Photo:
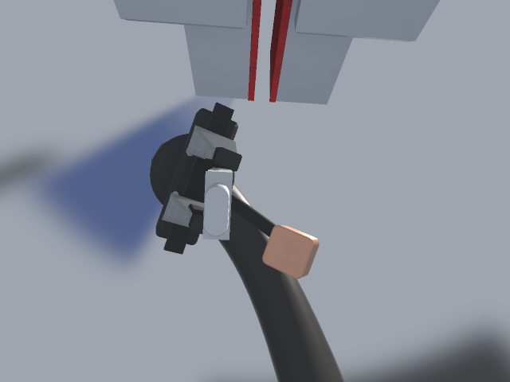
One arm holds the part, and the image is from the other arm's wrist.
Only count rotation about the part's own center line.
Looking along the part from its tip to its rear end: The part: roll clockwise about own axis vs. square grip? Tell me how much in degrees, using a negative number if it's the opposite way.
-17

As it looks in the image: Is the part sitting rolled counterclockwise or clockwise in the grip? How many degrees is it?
counterclockwise, 17°

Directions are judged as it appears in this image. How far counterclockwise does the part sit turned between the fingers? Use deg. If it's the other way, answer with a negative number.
17
